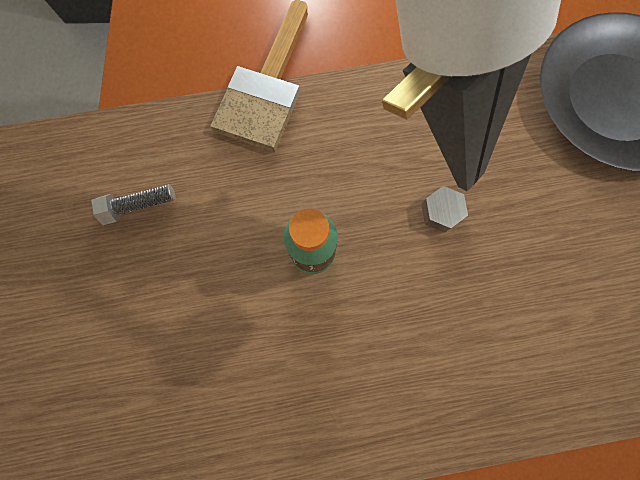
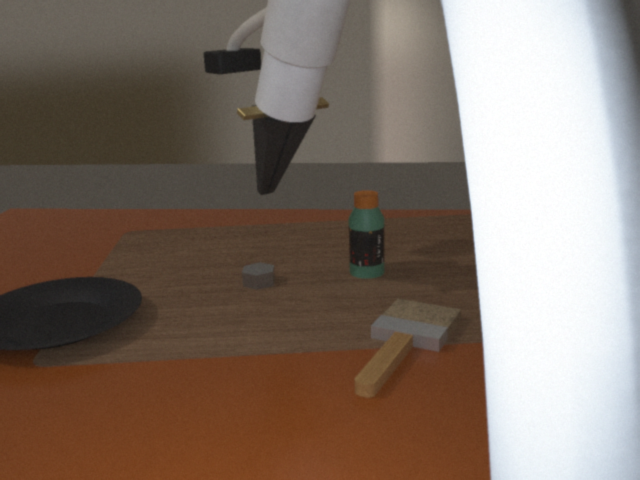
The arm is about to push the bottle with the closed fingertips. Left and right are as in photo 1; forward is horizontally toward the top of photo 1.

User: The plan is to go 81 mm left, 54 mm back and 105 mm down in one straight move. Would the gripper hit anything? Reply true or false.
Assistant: true
